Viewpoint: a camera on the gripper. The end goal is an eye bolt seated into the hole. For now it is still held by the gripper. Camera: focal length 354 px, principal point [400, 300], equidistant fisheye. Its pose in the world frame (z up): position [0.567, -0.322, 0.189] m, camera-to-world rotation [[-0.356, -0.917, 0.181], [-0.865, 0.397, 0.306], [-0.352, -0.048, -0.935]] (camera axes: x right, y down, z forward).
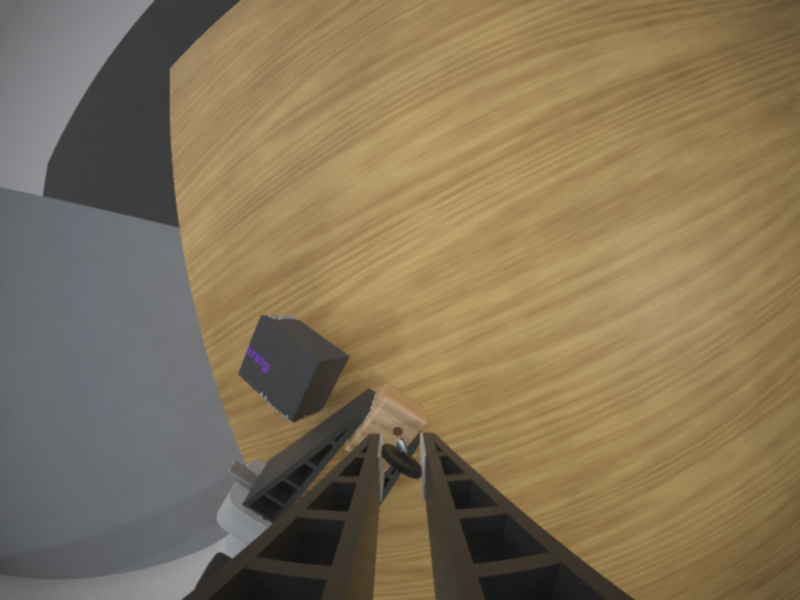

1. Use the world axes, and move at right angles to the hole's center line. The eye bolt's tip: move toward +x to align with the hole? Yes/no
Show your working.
Move to the right ≈ -1.5 mm, along [-0.35, -0.87, -0.36]
Move away from the viewer ≈ -2.0 mm, along [-0.89, 0.43, -0.18]
x: -1.5 × -0.35 + -2.0 × -0.89 = 2.3 mm
So: Yes

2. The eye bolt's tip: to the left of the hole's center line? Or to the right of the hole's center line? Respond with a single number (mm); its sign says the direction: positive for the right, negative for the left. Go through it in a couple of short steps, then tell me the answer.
Tip at [401, 443], hole at [397, 432]
Gap along the axis ≈ 5.2 mm
Pushed straight in, it lands at [401, 436]
Its miss has a component of 3.7 px to the right
Scale that way ≈ 2.56 px/mm
Offset = 3.7 / 2.56 = 1.4 mm
So: 1.4

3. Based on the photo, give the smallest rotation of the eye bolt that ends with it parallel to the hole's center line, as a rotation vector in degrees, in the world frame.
[-5, -13, -5]

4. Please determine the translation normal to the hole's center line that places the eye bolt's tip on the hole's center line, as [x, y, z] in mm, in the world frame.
[2.3, 0.4, 0.9]

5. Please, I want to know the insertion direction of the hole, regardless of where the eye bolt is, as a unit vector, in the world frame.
[0.30, 0.25, -0.92]

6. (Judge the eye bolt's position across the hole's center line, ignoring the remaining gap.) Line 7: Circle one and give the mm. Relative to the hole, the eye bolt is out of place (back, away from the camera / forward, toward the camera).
Back, away from the camera, 2.0 mm

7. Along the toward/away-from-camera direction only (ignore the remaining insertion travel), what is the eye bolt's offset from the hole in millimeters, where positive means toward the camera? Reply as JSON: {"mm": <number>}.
{"mm": -2.0}

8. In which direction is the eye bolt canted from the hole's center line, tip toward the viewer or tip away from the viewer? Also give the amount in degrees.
15° away

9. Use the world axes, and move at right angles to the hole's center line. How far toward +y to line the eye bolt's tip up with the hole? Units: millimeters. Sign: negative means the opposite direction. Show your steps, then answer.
Move to the right ≈ -1.5 mm, along [-0.35, -0.87, -0.36]
Move away from the viewer ≈ -2.0 mm, along [-0.89, 0.43, -0.18]
y: -1.5 × -0.87 + -2.0 × 0.43 = 0.4 mm
So: 0.4

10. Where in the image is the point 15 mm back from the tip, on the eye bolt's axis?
[401, 455]

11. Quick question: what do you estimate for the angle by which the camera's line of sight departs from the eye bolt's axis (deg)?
16

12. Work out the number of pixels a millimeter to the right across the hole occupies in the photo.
2.6

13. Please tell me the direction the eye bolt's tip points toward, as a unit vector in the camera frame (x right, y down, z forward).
[0.00, 0.12, 0.99]

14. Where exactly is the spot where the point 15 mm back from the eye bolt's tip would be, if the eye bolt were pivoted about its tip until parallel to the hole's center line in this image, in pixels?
[402, 464]
